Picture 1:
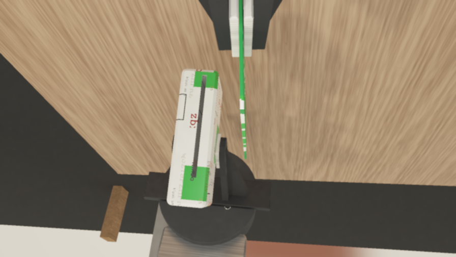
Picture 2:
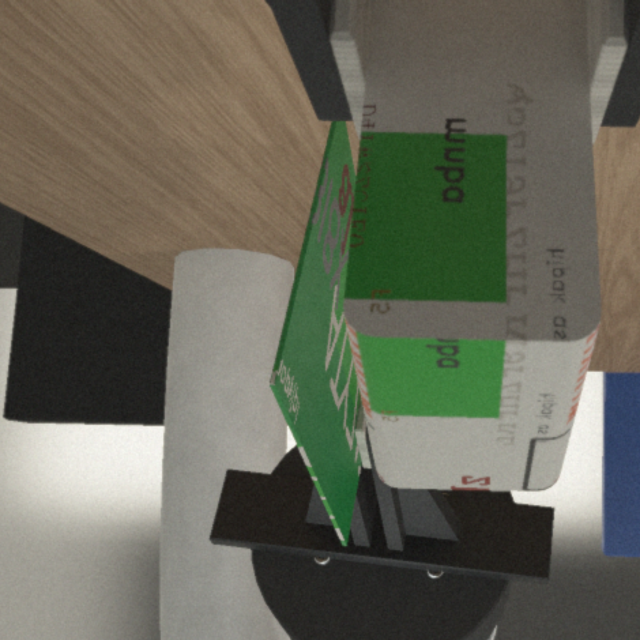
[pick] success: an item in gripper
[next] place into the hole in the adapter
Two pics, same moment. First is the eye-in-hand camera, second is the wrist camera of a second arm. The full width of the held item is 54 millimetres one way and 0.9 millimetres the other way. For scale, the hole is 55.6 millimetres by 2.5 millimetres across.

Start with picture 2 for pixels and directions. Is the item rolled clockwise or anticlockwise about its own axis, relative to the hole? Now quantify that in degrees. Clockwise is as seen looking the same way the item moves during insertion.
Anticlockwise, 5 degrees
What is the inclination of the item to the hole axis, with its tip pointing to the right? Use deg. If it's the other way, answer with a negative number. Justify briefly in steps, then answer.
Tip at (308, 229)
50 mm back along its center line: (346, 368)
If it were straight, that would be at (342, 374)
The difference has a component of 4.9 px to the right
At about 4.93 px/mm, that's 4.9 / 4.93 = 1.0 mm
Its back end leans asin(1.0 / 50) = 1° that way, so its tip points to the left
Answer: -1
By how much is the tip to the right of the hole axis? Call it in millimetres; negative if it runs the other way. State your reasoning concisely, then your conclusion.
Tip at (308, 229), hole at (454, 187)
Gap along the axis ≈ 22.0 mm
Pushed straight in, it lands at (285, 135)
Its miss has a component of 161.0 px to the left
Scale that way ≈ 7.43 px/mm
Offset = 161.0 / 7.43 = 21.7 mm
Answer: -21.7
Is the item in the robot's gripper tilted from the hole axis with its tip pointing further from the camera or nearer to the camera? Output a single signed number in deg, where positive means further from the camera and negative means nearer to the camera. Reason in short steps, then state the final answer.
Tip at (308, 229)
50 mm back along its center line: (346, 368)
If it were straight, that would be at (342, 374)
The difference has a component of 4.8 px further from the camera
At about 4.34 px/mm, that's 4.8 / 4.34 = 1.1 mm
Its back end leans asin(1.1 / 50) = 1° that way, so its tip points nearer to the camera
Answer: -1
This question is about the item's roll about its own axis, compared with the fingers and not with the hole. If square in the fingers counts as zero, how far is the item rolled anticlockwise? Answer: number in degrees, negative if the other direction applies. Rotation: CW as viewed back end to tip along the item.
0
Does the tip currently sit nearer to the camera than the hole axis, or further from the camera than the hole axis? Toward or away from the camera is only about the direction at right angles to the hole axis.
Further
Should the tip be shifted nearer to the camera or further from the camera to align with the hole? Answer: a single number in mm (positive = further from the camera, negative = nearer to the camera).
-12.3
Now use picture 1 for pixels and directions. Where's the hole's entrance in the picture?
(199, 124)
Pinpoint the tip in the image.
(244, 102)
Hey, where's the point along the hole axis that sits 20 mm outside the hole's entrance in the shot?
(194, 116)
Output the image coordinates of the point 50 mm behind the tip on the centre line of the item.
(242, 59)
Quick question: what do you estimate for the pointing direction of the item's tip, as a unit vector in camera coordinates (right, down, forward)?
[0.06, 0.21, 0.98]
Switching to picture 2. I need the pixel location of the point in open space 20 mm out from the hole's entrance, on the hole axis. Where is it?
(455, 270)
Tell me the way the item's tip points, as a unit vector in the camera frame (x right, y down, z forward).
[-0.02, -0.46, -0.89]
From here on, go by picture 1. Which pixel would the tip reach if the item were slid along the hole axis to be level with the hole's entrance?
(244, 113)
